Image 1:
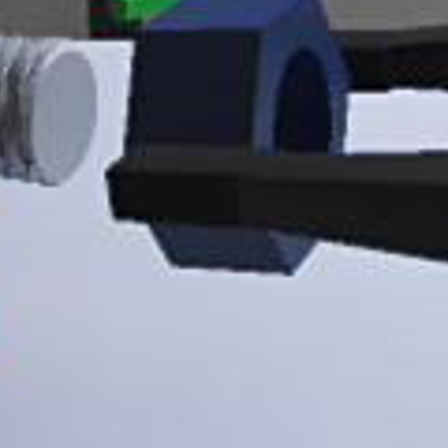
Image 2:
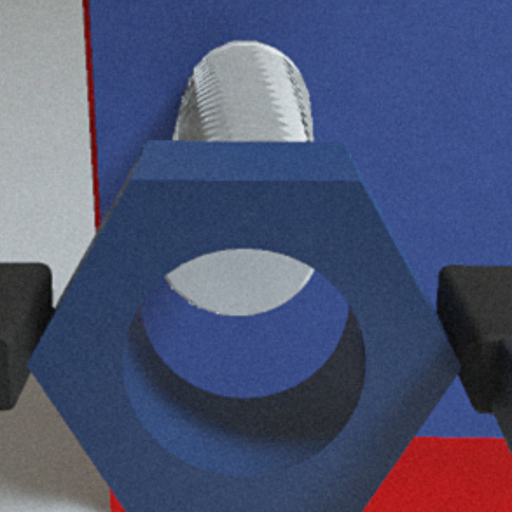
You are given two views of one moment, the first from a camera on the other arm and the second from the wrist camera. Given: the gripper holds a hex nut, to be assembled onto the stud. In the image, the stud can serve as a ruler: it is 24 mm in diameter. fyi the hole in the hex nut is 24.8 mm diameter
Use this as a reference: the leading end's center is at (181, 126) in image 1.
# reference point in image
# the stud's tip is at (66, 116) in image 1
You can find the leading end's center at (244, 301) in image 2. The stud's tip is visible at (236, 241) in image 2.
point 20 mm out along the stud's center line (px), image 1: (177, 133)
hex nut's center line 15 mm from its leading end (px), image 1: (270, 128)
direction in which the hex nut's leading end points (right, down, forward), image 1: [-0.89, -0.03, 0.45]
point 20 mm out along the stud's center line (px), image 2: (232, 305)
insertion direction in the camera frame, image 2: [0.02, -0.43, 0.90]
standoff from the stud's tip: 20.1 mm
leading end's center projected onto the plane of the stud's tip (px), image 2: (247, 237)
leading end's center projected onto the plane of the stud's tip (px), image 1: (70, 109)
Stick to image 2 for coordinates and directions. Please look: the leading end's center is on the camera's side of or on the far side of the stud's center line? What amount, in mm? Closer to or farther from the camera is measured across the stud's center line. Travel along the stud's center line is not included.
0.7 mm to the camera's side
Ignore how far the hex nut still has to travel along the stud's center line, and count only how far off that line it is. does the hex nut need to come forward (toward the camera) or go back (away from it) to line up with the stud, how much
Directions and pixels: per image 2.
back, 0.7 mm
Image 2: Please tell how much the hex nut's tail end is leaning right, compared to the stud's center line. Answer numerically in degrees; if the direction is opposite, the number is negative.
1
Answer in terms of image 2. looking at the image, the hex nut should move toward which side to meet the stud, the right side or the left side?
the left side
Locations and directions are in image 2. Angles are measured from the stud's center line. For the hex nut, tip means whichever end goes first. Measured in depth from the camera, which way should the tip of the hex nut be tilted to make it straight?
Toward the camera
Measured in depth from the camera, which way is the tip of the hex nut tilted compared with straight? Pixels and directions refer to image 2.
Away from the camera
